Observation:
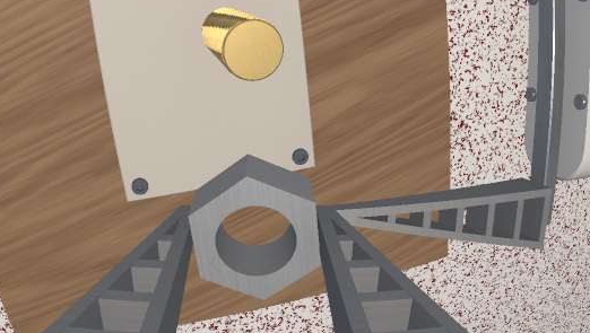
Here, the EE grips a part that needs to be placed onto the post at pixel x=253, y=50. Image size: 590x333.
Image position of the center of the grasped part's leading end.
[255, 213]

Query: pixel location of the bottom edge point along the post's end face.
[253, 79]

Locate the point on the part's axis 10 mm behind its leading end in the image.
[255, 234]

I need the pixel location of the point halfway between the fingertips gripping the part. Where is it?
[255, 214]

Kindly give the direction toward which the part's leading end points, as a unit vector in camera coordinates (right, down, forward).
[0.00, -0.20, 0.98]

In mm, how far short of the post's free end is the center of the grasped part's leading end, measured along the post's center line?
Can't tell exactly from nearly end-on: about 9 to 23 mm. A look from the side would settle it.

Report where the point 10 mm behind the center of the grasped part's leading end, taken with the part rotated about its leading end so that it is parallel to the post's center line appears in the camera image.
[266, 233]

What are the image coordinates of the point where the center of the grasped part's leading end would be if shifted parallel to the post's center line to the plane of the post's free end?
[241, 184]

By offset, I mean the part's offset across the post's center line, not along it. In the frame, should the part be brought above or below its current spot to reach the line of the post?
Above

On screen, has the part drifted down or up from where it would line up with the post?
Down

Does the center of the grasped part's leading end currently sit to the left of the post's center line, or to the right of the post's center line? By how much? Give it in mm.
Left, 3 mm

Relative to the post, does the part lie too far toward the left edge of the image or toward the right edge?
It lies too far toward the left edge.
